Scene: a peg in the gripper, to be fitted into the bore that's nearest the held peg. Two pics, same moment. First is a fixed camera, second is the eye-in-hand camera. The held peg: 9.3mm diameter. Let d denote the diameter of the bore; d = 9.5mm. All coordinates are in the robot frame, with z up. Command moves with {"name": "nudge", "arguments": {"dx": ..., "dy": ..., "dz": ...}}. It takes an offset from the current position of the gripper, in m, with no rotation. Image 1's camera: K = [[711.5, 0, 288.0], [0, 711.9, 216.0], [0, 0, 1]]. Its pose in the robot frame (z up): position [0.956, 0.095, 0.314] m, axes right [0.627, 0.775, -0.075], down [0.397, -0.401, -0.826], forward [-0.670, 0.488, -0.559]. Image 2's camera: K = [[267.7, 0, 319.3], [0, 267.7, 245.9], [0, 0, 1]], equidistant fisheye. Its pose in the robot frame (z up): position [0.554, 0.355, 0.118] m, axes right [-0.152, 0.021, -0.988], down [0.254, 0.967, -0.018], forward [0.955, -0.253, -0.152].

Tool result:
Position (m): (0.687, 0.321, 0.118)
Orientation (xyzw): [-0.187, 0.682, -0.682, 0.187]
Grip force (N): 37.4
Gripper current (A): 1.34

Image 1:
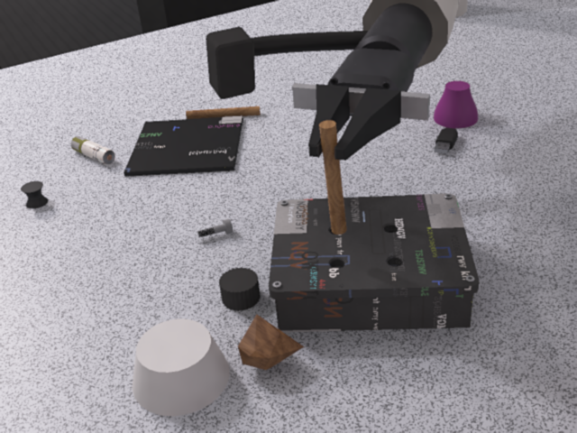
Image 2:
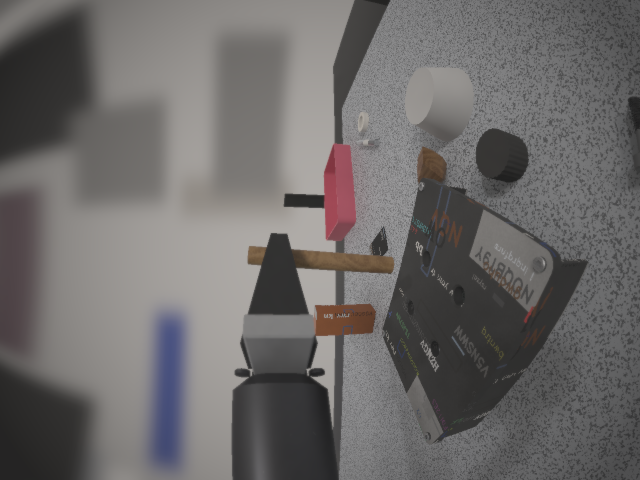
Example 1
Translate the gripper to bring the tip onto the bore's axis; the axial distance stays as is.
{"name": "nudge", "arguments": {"dx": 0.001, "dy": -0.004, "dz": 0.000}}
